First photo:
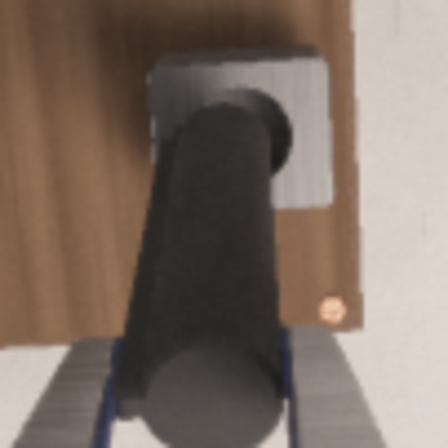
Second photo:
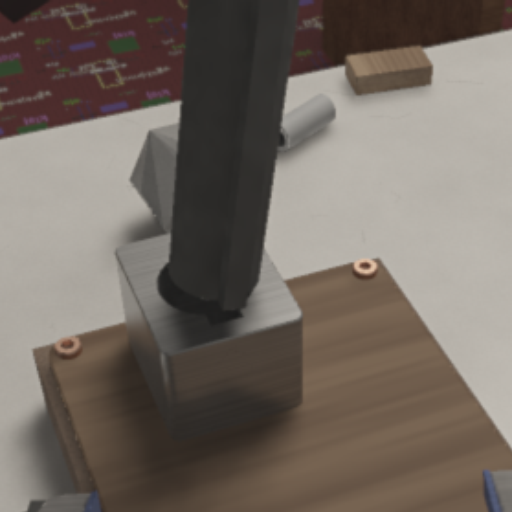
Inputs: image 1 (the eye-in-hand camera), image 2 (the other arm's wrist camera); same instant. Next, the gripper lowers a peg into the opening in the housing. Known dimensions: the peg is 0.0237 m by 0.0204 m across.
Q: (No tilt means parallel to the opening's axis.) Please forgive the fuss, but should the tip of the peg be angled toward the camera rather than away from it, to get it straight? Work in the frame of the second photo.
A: No
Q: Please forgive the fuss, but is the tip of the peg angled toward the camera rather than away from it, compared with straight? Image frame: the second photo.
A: Yes
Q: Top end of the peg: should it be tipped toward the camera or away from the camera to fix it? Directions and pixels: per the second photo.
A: toward
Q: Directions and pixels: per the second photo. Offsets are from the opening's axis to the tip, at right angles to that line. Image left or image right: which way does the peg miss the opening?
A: Image right
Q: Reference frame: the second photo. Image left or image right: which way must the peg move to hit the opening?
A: Image left
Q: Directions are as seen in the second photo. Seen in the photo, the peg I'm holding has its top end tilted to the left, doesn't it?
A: No
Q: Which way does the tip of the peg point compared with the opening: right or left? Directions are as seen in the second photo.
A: Left
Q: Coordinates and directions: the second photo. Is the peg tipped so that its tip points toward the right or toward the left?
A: Its tip points toward the left.
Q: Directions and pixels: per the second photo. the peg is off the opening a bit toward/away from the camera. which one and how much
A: toward, 4 mm
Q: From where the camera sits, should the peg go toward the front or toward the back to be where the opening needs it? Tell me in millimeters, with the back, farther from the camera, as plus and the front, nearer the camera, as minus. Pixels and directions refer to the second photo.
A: +4 mm
